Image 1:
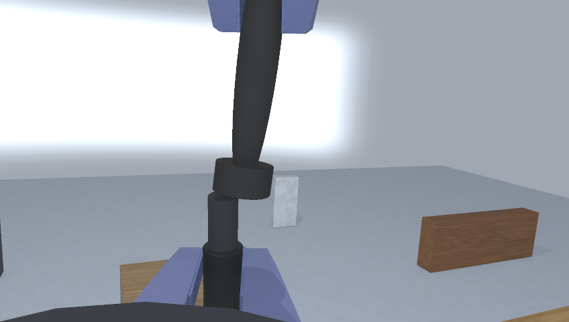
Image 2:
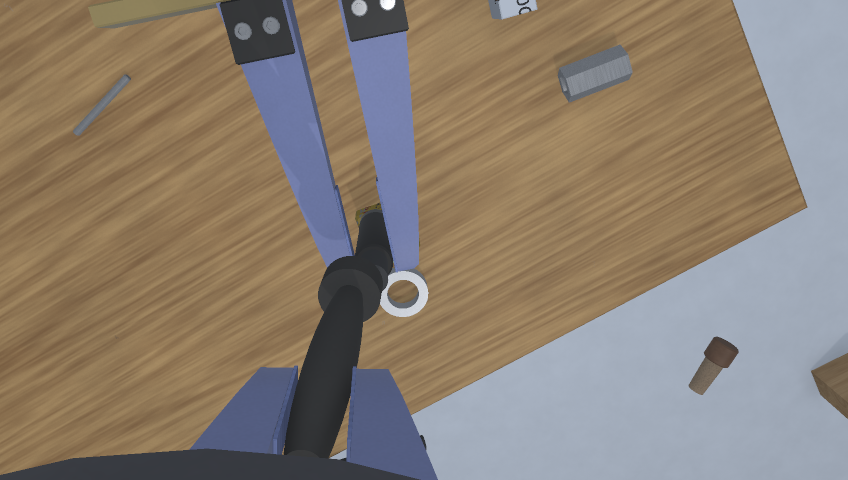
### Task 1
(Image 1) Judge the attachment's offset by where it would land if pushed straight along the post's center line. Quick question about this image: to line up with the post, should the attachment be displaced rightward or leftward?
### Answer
It should be displaced leftward.
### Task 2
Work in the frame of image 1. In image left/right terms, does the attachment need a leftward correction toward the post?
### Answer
Yes
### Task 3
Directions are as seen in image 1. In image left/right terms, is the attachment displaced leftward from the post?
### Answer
No
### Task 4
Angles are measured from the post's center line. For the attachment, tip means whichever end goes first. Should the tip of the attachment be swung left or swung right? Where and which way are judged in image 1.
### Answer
It should be swung right.
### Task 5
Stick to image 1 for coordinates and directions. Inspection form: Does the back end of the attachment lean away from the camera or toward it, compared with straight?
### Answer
The back end leans 7° away from the camera.
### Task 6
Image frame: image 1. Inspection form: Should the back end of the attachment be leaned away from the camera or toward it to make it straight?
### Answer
The back end should be leaned 7° toward the camera.
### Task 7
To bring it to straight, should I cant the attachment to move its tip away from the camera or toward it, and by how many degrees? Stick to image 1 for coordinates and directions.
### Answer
Tip away from the camera, 7°
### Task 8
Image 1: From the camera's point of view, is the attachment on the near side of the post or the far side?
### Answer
The near side.
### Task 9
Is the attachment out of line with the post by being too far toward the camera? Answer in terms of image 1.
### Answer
Yes
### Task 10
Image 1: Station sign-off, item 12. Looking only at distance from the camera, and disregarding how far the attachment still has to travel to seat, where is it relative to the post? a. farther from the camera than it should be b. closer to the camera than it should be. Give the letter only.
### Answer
b
